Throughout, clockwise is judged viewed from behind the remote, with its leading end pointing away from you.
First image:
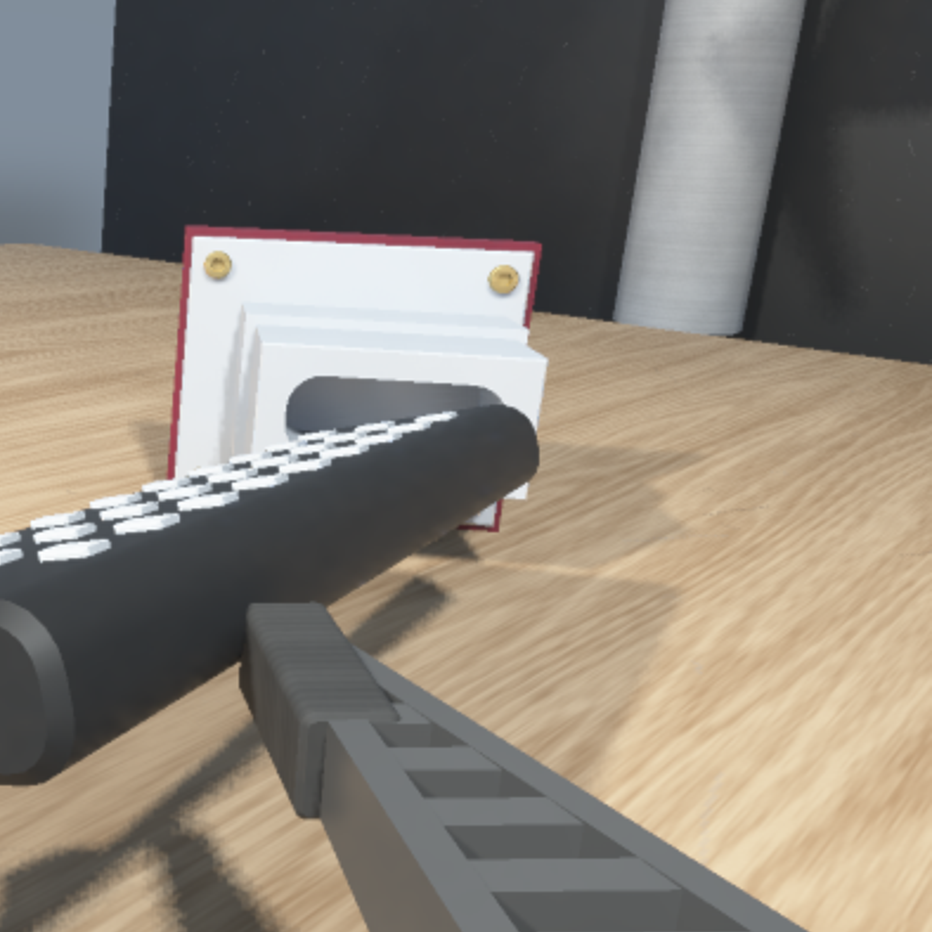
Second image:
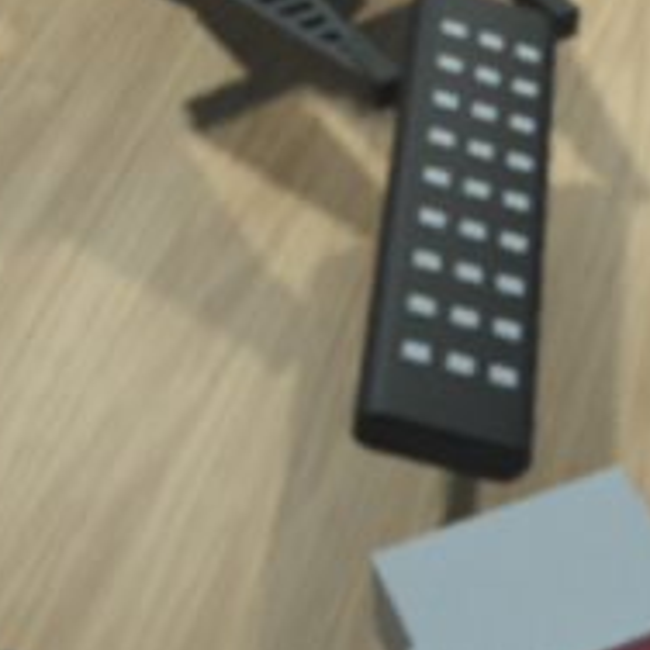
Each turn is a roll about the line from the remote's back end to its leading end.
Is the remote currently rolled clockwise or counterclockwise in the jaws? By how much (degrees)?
counterclockwise, 13 degrees
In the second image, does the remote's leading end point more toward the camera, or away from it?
toward
